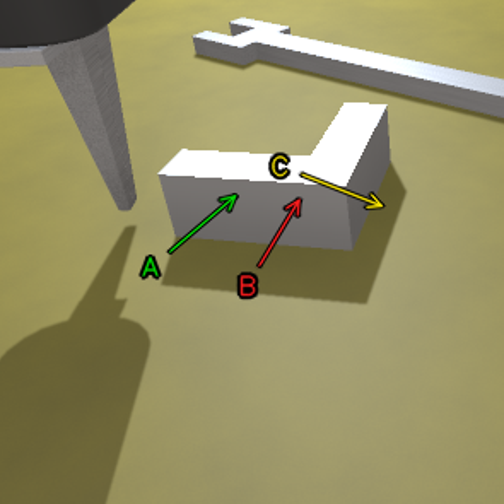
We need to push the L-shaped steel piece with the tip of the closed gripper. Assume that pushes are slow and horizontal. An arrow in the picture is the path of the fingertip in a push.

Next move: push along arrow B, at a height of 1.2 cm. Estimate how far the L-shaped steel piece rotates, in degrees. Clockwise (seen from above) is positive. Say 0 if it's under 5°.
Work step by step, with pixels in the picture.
The push goes from [259, 265] to [298, 200].
In the picture, it goes mostly up.
The center of mass is at [303, 181]. Projected to the push's height, it's at [304, 191].
The push's line passes through the center of mass.
Pushing up, through the center of mass, slides it with almost no turn.
Answer: 0
